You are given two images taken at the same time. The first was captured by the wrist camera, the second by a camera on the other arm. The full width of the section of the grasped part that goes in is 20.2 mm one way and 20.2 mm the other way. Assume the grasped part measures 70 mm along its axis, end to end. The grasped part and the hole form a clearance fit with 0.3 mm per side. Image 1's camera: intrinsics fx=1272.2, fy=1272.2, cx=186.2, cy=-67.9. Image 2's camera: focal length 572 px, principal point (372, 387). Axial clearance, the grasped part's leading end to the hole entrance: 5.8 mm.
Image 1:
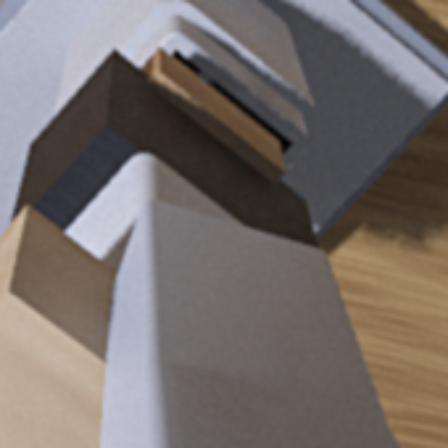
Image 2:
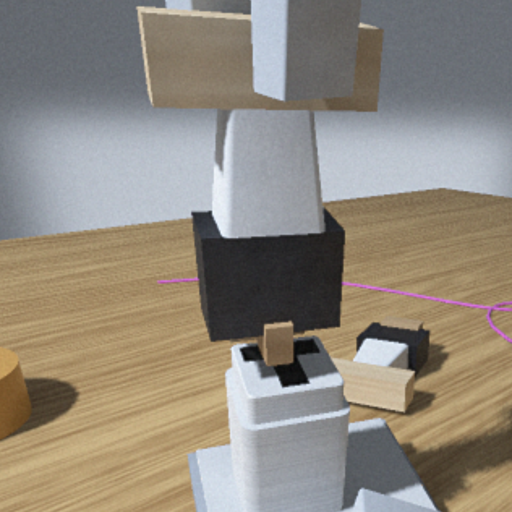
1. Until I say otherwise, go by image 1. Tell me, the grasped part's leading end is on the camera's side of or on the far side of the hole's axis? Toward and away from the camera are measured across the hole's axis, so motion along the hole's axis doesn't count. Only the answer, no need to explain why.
camera's side

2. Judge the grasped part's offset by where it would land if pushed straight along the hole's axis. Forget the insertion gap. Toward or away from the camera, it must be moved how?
Away from the camera

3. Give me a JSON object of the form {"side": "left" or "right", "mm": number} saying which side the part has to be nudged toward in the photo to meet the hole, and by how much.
{"side": "right", "mm": 2}

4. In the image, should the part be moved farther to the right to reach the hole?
Yes
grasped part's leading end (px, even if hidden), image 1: (168, 147)
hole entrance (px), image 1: (185, 152)
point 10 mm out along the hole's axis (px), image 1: (186, 184)
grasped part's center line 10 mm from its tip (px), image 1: (169, 180)
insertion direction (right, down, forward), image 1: [-0.02, -0.23, 0.97]
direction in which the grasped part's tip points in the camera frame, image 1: [-0.02, -0.23, 0.97]
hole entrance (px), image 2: (286, 363)
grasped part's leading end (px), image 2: (270, 344)
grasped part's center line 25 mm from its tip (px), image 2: (268, 251)
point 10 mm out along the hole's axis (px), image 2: (286, 330)
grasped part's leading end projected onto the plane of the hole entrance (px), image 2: (271, 363)
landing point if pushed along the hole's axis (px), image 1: (168, 130)
